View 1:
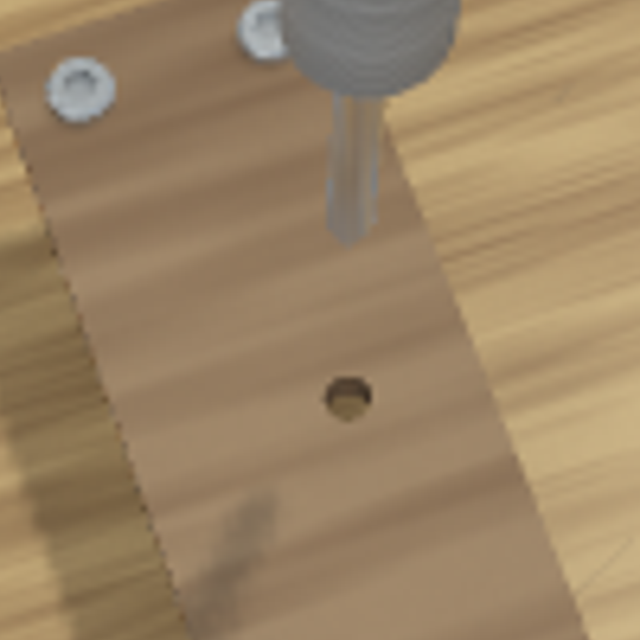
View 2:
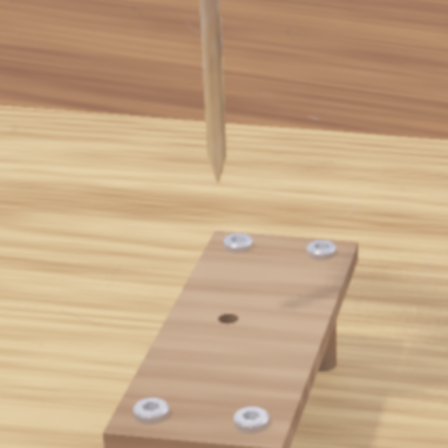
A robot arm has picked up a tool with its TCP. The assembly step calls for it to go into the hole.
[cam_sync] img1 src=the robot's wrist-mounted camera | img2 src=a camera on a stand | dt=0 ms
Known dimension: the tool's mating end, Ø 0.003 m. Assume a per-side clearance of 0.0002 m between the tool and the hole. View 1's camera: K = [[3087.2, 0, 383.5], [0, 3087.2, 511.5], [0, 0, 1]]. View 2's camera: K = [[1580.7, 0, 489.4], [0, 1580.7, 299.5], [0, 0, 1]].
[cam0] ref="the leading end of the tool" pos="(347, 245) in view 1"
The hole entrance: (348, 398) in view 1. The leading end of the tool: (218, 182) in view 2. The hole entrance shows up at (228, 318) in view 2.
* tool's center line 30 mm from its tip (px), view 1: (364, 48)
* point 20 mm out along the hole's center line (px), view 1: (344, 284)
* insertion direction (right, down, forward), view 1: [0.00, 0.33, 0.94]
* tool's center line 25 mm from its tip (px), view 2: (210, 21)
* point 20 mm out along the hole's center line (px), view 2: (223, 206)
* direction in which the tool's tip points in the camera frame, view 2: [-0.03, 0.91, 0.42]
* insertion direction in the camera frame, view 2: [-0.04, 0.87, 0.49]
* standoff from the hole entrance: 24.3 mm
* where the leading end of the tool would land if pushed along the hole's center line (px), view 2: (224, 320)
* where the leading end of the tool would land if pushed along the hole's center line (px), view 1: (350, 387)

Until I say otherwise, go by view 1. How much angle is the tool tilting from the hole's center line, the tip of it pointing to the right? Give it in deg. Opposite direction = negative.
-2

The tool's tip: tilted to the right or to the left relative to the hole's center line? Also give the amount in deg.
left, 2 degrees

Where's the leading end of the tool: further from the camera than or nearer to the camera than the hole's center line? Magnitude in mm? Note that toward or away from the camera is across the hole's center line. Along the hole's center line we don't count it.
further, 0.8 mm

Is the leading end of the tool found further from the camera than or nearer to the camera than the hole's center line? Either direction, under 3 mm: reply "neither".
neither

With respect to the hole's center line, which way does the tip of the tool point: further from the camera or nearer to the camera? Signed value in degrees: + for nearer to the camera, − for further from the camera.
-4

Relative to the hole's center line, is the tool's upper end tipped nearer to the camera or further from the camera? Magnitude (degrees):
nearer, 4 degrees
